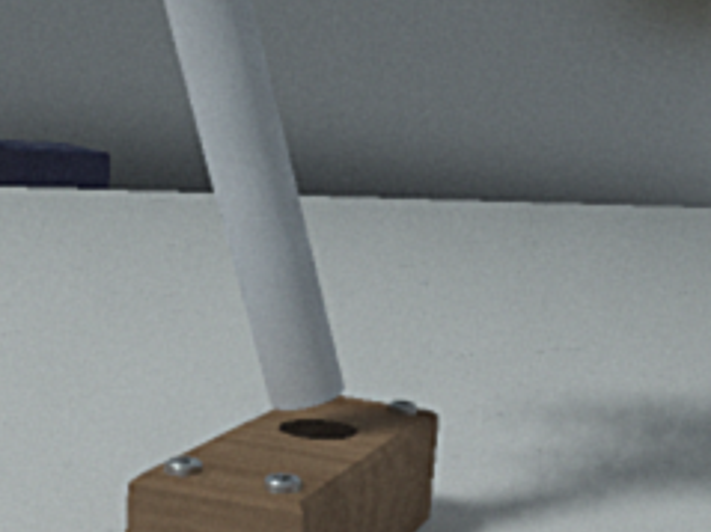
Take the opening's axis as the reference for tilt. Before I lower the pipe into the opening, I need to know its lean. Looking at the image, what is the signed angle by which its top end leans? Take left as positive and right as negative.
17°
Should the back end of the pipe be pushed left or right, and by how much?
Right, 17°
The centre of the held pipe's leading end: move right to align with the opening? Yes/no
Yes
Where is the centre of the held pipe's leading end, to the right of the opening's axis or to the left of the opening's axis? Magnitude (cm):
0.2 cm left
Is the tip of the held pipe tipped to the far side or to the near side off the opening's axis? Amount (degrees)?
6° to the far side
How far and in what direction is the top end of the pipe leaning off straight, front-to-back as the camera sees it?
6° toward the camera
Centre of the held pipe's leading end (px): [307, 395]
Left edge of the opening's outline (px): [278, 426]
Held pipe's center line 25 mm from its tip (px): [271, 251]
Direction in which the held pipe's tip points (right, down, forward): [0.15, 0.92, 0.35]
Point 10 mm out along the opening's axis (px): [322, 371]
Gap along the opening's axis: 0.6 cm
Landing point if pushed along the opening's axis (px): [305, 428]
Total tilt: 18°
